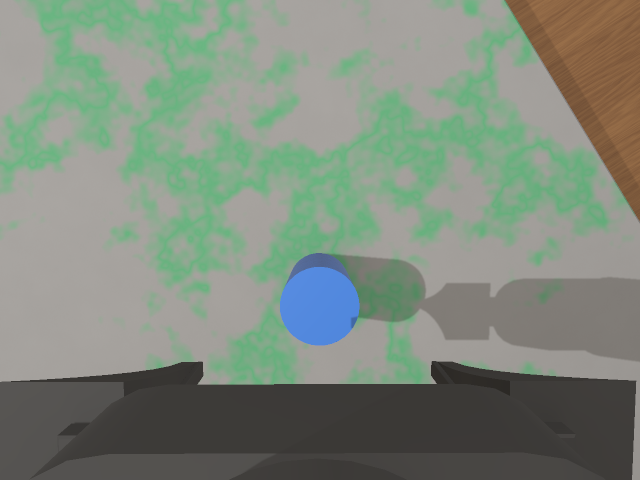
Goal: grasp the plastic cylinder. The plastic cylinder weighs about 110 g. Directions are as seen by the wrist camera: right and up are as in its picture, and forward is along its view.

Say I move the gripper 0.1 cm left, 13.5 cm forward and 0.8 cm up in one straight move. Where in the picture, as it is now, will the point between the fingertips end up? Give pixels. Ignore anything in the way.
(317, 294)

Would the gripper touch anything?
No.
